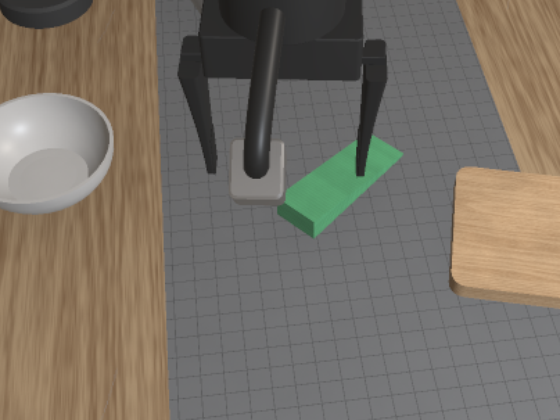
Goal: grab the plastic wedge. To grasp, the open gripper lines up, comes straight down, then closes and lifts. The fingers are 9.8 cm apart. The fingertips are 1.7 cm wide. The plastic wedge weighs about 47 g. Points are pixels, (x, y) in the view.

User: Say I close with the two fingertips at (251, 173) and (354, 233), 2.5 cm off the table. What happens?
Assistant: The fingers miss it, and close on air.
